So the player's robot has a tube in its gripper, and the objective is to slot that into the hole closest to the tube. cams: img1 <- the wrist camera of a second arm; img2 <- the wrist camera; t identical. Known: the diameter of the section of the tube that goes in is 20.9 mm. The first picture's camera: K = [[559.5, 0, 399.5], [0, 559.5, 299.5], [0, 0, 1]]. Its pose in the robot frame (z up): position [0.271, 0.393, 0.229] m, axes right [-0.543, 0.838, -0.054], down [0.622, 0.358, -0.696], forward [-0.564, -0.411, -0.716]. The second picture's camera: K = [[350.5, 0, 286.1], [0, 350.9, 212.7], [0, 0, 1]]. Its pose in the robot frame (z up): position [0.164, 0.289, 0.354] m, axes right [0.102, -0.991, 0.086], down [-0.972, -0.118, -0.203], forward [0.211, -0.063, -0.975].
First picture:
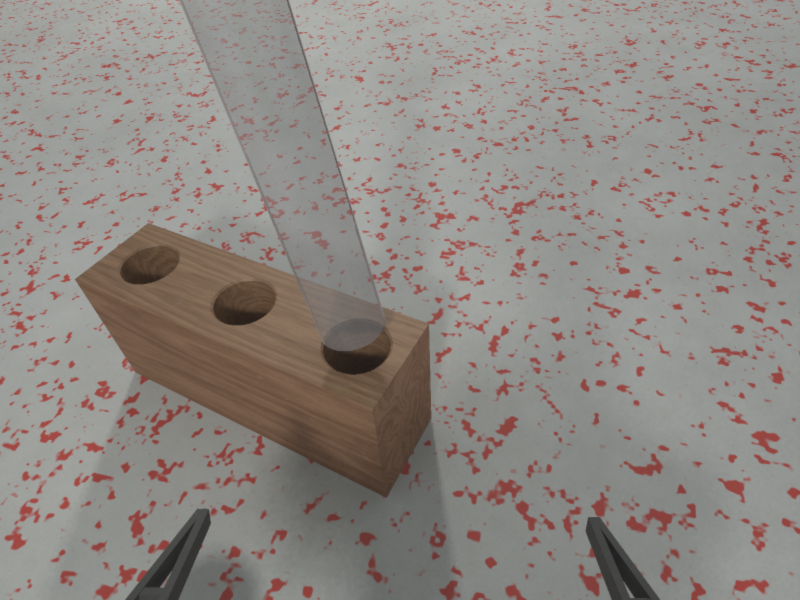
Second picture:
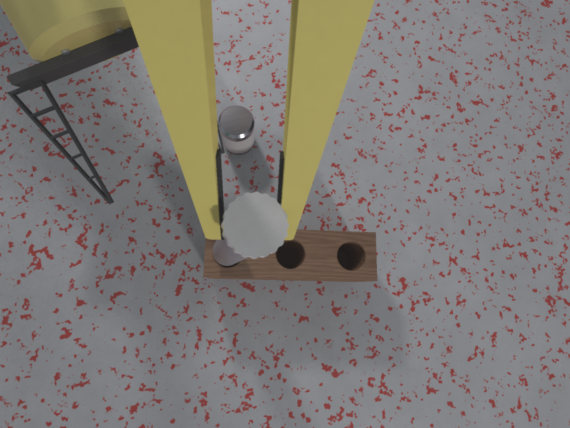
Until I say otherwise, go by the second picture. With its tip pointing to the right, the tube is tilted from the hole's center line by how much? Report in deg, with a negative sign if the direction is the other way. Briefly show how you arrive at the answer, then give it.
Tip at (227, 251)
50 mm back along its center line: (235, 243)
If it were straight, that would be at (220, 242)
The difference has a component of 14.8 px to the right
At about 1.73 px/mm, that's 14.8 / 1.73 = 8.6 mm
Its back end leans asin(8.6 / 50) = 10° that way, so its tip points to the left
=> -10
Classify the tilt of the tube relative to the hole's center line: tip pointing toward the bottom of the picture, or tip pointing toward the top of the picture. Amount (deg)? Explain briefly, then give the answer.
Tip at (227, 251)
50 mm back along its center line: (235, 243)
If it were straight, that would be at (220, 242)
The difference has a component of 0.7 px toward the bottom of the picture
At about 1.71 px/mm, that's 0.7 / 1.71 = 0.4 mm
Its back end leans asin(0.4 / 50) = 0° that way
=> 0°
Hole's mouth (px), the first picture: (356, 345)
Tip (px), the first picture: (353, 328)
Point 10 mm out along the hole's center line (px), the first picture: (353, 324)
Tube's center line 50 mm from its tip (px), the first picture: (303, 190)
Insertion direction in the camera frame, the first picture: [0.05, 0.70, 0.72]
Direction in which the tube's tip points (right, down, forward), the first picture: [0.20, 0.74, 0.64]
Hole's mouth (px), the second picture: (227, 252)
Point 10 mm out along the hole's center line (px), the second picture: (226, 250)
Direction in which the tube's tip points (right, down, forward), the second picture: [-0.25, 0.19, 0.95]
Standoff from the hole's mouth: 8.1 mm
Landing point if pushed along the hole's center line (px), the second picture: (228, 252)
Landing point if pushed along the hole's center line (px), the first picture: (356, 345)
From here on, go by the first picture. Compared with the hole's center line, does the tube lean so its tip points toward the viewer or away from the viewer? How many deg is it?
Toward, 6°
